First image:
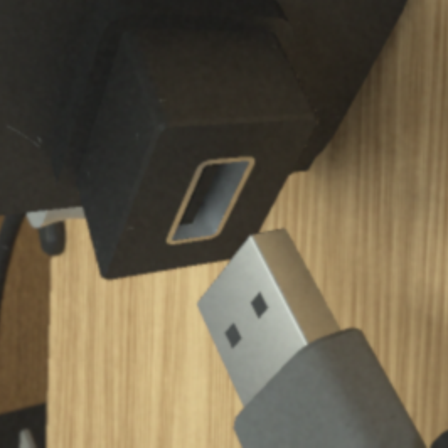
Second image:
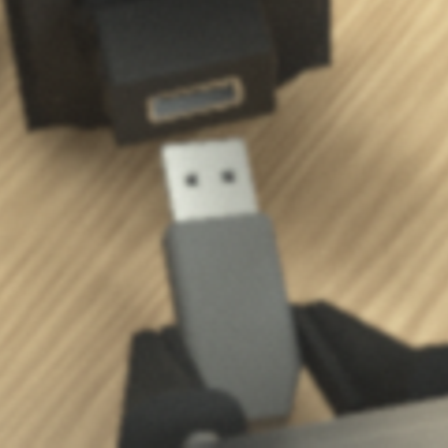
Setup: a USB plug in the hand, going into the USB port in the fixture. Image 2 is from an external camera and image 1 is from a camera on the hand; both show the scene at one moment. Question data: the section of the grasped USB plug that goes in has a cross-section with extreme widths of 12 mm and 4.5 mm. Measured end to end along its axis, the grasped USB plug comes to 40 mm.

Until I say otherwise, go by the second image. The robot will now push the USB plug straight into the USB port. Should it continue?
No. Swing the USB plug's back end 4 degrees to the right and 7 degrees toward the viewer, pivoting on its tip. Roll it 9 degrees anticlockwise, as seen from its back end. Shift the USB plug 1.0 mm to the right and 1.0 mm toward the viewer. Then guide it straight in.

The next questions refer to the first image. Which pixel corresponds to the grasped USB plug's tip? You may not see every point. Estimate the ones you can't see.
(239, 265)

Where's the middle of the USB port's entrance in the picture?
(209, 201)

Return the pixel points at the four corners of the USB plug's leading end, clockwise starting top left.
(250, 233), (286, 226), (230, 294), (194, 303)

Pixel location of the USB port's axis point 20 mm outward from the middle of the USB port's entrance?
(276, 378)

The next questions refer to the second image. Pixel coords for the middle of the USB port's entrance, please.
(194, 100)

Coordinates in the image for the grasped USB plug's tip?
(200, 148)

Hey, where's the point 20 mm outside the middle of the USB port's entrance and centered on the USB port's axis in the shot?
(226, 218)

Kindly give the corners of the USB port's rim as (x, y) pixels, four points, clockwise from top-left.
(151, 99), (235, 81), (236, 100), (153, 118)

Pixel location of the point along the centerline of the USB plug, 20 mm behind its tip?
(225, 281)

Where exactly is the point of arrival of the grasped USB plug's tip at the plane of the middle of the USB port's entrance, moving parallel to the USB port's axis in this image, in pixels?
(189, 105)

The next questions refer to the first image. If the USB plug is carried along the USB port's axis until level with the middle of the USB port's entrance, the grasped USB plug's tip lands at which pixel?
(216, 205)

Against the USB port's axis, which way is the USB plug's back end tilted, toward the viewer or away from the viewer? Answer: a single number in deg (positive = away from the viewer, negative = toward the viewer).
7

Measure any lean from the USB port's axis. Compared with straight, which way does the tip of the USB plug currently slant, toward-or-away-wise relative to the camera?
Toward the camera
